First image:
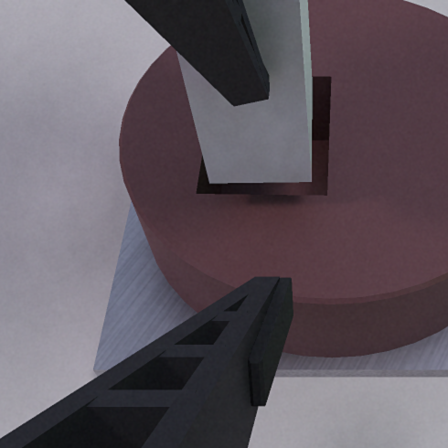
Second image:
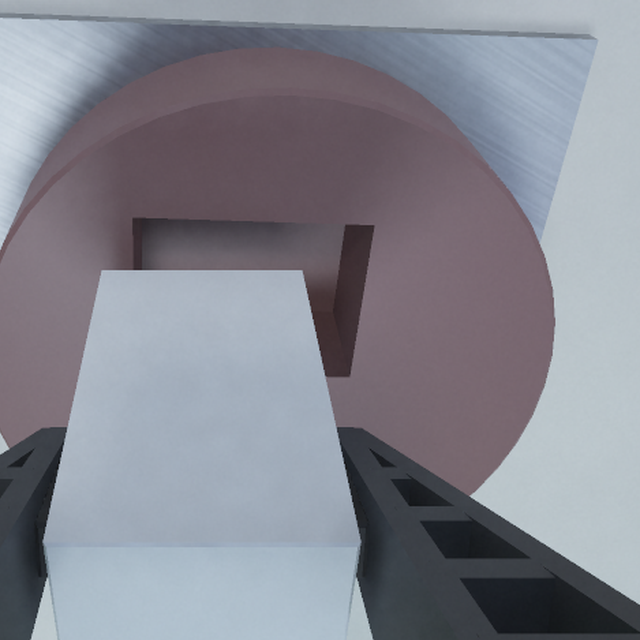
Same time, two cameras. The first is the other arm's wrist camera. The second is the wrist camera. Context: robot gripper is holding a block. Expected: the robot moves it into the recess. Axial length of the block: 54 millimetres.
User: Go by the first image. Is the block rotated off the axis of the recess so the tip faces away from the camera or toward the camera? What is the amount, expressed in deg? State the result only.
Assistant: 0°
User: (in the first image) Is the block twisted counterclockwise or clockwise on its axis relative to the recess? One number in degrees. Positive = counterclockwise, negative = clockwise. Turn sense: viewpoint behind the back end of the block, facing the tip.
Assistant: 2
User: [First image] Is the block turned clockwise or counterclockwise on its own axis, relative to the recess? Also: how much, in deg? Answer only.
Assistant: Counterclockwise, 2°
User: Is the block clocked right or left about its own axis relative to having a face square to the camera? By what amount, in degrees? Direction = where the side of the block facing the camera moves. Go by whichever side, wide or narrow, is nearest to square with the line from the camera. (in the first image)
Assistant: Left, 8°
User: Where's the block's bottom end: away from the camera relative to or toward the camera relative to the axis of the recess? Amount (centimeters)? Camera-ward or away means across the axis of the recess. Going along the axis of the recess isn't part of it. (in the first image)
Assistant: Toward, 0.7 cm
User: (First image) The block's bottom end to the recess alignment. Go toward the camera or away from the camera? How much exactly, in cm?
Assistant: Away, 0.7 cm
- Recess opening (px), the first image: [268, 131]
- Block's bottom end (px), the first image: [264, 130]
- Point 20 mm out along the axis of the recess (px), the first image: [258, 61]
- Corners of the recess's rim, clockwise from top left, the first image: [215, 74], [331, 76], [327, 195], [195, 193]
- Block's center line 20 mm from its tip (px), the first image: [253, 54]
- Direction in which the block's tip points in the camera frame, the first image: [-0.05, 0.56, 0.83]
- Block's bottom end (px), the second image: [201, 329]
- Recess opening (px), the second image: [247, 302]
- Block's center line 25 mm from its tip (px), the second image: [201, 432]
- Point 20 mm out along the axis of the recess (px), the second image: [254, 373]
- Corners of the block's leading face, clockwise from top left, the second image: [102, 269], [301, 269], [293, 383], [110, 383]
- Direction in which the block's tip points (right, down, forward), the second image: [0.00, -0.57, 0.82]
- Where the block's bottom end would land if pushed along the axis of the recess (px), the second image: [201, 303]
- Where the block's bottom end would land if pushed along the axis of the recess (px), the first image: [267, 155]
